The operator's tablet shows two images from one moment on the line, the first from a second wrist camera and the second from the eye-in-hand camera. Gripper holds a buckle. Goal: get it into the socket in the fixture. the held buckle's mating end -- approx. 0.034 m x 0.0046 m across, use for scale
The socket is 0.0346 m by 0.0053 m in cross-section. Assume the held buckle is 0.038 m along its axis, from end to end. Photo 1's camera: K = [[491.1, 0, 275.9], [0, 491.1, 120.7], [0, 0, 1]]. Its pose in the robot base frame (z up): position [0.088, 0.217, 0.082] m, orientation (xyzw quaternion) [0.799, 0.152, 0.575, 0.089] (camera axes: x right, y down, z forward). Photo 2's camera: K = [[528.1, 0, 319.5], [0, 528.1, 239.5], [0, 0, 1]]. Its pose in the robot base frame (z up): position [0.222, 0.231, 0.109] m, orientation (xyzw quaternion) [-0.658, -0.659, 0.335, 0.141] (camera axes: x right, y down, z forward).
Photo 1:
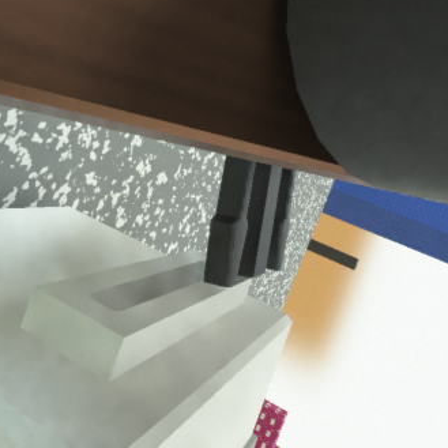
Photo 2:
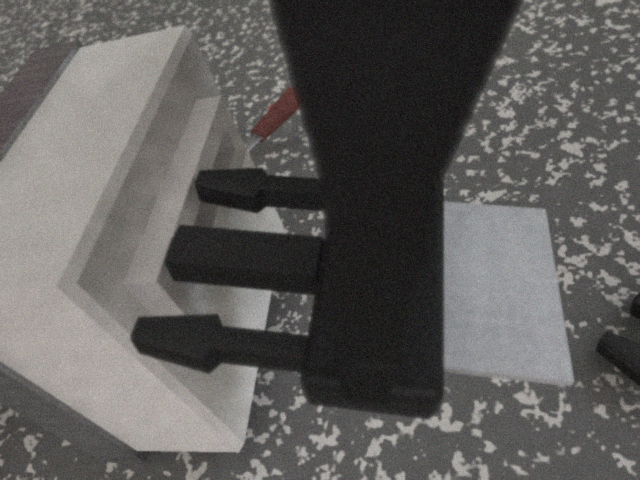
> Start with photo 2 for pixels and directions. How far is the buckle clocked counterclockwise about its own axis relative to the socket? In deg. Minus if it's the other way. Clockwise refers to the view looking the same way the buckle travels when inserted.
0

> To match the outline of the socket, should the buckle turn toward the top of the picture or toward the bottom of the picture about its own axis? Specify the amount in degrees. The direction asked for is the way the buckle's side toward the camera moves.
0 deg
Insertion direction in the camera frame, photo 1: [-0.34, 0.94, -0.03]
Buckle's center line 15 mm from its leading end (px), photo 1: [261, 195]
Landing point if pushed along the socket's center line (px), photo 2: [164, 253]
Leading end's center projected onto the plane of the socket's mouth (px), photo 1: [245, 281]
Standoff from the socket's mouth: 1.4 mm
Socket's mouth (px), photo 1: [169, 280]
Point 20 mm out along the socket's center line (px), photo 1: [212, 162]

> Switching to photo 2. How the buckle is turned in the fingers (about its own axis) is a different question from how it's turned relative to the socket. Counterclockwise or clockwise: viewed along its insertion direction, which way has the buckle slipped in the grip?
It has slipped counterclockwise in the grip.

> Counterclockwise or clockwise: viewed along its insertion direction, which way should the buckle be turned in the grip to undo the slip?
It should be turned clockwise in the grip.
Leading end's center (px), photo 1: [247, 274]
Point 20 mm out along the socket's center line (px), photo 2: [320, 189]

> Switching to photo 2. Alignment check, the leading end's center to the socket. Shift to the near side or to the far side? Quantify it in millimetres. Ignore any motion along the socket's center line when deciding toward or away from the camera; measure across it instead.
16.7 mm to the far side

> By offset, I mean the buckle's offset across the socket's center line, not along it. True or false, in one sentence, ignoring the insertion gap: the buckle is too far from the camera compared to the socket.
False, it is not too far from the camera.
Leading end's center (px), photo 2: [173, 252]
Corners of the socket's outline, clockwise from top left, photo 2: [225, 127], [235, 147], [193, 293], [177, 274]

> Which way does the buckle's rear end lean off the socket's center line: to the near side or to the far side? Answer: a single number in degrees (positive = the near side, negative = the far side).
-7

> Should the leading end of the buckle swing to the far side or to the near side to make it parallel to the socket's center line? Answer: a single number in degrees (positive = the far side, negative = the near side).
+7

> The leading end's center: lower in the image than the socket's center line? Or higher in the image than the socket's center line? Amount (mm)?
7.2 mm lower

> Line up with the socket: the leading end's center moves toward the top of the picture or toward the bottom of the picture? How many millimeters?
7.2 mm up
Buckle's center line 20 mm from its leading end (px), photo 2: [309, 264]

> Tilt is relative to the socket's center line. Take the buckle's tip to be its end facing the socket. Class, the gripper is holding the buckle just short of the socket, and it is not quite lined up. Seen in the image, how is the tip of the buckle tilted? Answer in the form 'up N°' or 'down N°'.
up 11°
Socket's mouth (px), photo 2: [210, 202]
